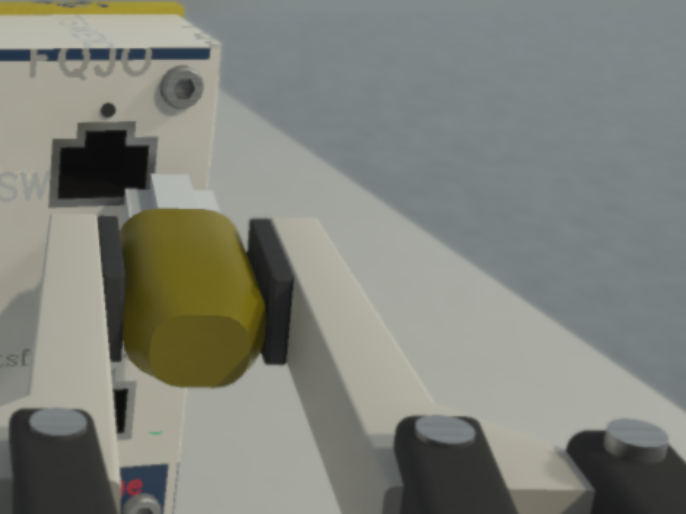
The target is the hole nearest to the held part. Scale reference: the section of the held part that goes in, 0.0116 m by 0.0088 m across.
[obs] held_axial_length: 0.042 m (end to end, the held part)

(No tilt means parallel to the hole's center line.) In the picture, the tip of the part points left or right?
right
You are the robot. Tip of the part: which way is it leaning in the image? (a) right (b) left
a
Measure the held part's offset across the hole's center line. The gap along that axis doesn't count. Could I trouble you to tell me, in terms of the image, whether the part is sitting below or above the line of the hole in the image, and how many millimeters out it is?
Below, 5 mm
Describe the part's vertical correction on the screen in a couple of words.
Move it up
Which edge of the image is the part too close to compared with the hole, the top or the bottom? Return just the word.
bottom
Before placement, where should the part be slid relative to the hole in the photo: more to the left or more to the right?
It should be slid more to the left.
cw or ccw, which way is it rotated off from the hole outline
ccw
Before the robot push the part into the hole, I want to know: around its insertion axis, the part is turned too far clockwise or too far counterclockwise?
Too far counterclockwise
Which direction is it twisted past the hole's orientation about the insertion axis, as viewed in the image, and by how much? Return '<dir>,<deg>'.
counterclockwise,2.2
